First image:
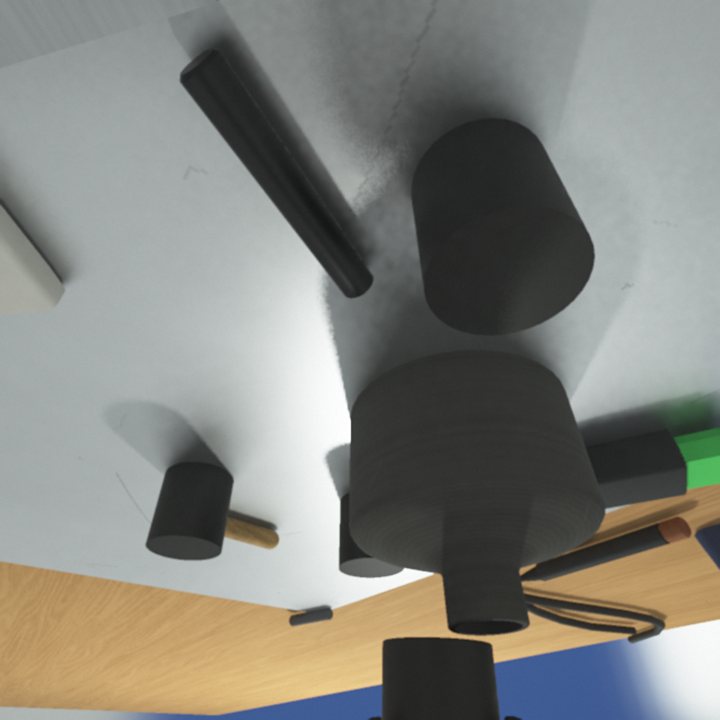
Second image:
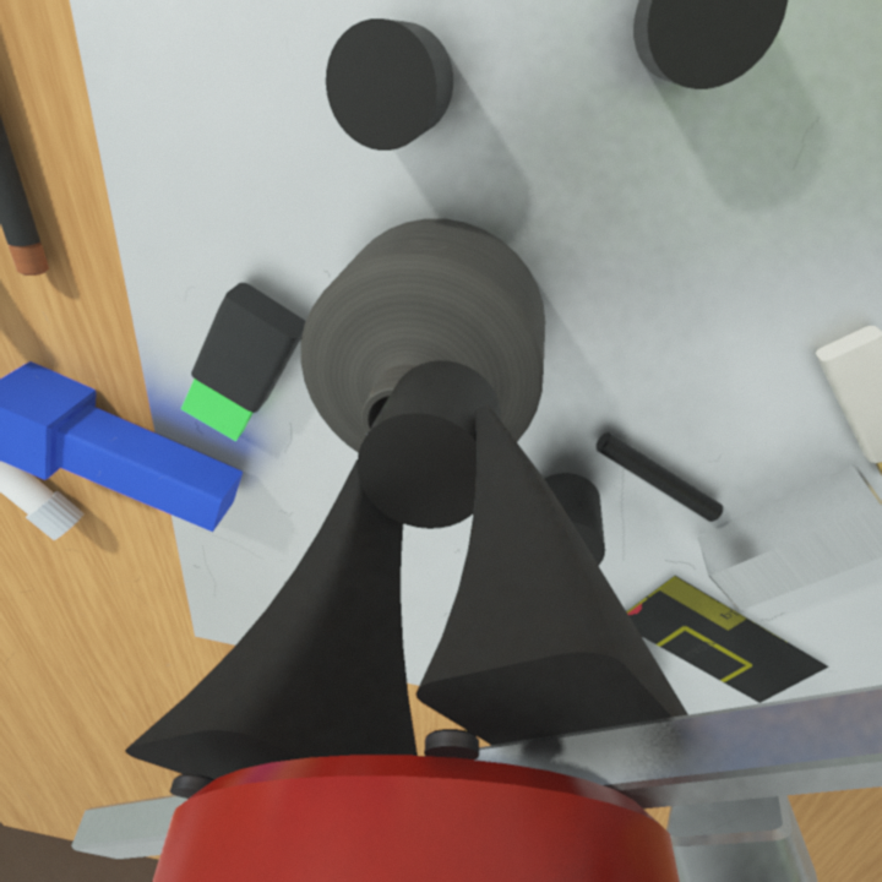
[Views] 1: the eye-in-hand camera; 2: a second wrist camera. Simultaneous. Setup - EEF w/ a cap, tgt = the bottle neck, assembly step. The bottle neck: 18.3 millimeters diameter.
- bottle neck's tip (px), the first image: [488, 628]
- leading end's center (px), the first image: [436, 642]
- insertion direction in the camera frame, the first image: [0.00, -0.77, 0.64]
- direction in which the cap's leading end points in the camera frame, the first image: [0.04, -0.82, 0.57]
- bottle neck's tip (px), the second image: [399, 423]
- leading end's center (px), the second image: [444, 412]
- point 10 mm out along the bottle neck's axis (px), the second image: [389, 448]
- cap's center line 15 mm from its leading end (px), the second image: [432, 446]
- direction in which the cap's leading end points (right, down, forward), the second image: [0.17, -0.47, 0.87]
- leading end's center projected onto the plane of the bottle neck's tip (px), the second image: [446, 405]
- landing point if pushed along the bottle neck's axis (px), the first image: [435, 627]
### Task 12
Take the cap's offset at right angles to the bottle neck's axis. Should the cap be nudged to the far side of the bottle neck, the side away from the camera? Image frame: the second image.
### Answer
Yes
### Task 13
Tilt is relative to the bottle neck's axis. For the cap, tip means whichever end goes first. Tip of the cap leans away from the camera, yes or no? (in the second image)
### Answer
Yes
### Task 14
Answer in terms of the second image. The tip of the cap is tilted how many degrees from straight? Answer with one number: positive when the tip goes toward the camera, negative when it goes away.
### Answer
-5°
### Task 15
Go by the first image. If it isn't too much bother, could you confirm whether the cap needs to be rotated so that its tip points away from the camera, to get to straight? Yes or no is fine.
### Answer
Yes
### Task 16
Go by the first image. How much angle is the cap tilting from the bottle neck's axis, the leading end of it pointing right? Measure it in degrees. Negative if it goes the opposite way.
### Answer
3
